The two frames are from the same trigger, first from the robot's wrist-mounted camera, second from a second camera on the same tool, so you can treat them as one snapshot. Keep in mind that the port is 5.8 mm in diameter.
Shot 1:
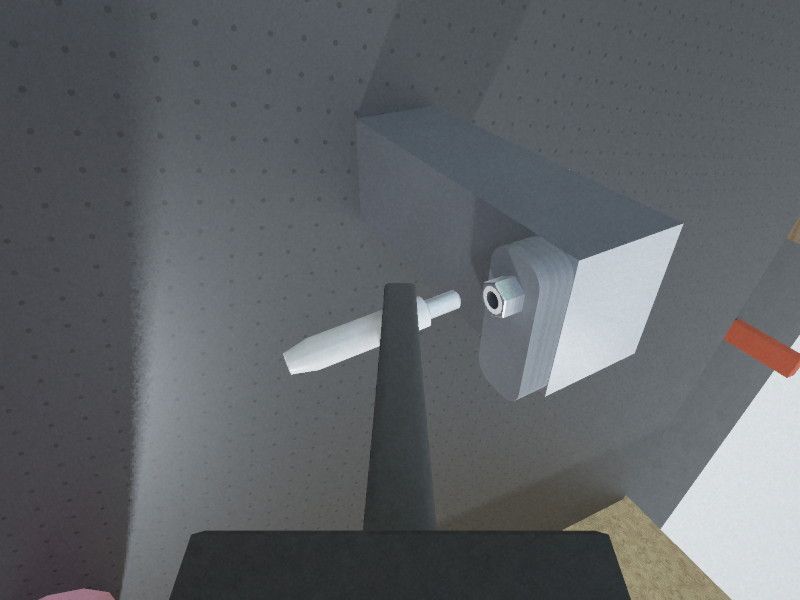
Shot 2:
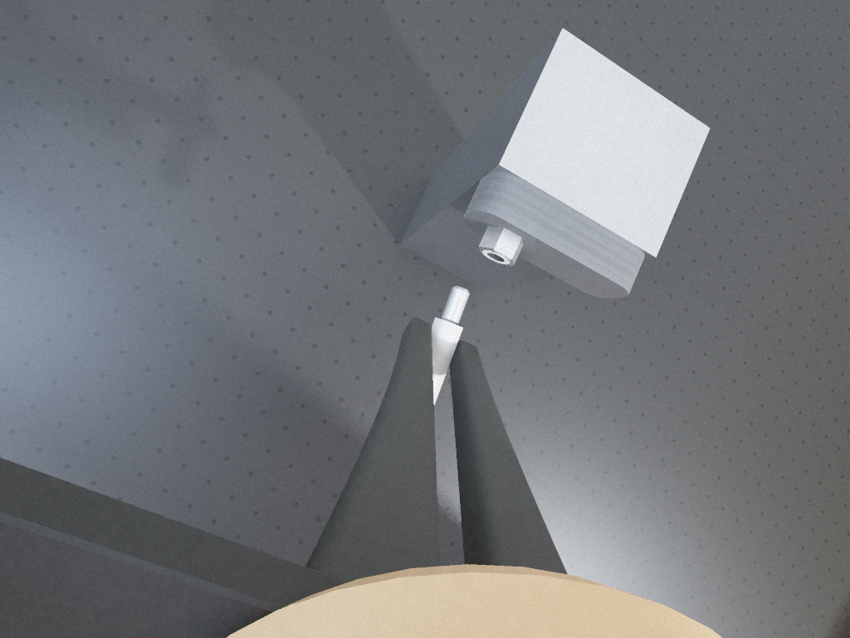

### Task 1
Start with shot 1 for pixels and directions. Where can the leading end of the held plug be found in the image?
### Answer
(457, 298)
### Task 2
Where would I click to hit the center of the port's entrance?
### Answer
(492, 300)
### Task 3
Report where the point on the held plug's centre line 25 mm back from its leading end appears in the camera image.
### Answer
(377, 328)
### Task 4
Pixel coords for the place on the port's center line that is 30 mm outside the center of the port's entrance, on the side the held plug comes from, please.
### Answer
(406, 331)
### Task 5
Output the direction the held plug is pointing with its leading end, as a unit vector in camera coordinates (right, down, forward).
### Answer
[0.90, -0.33, 0.29]
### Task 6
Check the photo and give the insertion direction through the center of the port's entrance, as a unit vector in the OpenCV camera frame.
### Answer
[0.87, -0.29, 0.39]
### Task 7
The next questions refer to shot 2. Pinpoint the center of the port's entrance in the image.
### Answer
(495, 257)
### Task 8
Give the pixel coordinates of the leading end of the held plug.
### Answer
(461, 288)
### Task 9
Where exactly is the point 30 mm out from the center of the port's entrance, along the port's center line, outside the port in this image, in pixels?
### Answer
(455, 346)
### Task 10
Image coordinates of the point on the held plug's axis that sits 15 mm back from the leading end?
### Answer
(444, 335)
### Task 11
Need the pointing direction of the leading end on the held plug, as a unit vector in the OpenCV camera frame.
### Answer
[0.35, -0.94, 0.03]
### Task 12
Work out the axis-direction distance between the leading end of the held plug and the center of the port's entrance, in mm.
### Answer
13.3
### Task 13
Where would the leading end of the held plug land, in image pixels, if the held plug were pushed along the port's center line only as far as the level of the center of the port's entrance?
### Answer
(480, 248)
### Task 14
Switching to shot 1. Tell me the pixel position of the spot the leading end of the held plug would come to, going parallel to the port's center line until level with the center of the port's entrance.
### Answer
(494, 285)
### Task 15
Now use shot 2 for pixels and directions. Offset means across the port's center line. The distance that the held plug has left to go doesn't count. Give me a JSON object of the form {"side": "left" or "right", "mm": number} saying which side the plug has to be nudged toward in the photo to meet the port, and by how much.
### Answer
{"side": "right", "mm": 5.4}
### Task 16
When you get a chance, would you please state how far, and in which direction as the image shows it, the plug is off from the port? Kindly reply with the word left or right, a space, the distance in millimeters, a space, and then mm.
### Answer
left 5.4 mm
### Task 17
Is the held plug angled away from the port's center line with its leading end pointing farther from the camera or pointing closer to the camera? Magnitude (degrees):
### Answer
5° closer
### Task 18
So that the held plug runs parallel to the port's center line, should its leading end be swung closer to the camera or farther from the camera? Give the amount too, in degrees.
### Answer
5° farther
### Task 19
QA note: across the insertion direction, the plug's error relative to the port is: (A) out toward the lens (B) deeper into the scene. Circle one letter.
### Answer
A
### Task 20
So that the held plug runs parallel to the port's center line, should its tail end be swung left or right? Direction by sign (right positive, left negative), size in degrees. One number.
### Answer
-4
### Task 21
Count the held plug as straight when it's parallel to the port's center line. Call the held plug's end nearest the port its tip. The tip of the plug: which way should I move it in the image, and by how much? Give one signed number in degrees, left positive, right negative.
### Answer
-4°
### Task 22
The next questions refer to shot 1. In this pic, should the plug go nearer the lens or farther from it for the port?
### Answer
Farther
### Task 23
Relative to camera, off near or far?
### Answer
Near
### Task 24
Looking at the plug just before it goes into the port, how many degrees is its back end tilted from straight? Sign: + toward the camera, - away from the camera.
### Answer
-6°
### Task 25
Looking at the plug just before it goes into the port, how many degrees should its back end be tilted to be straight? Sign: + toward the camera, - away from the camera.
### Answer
+6°
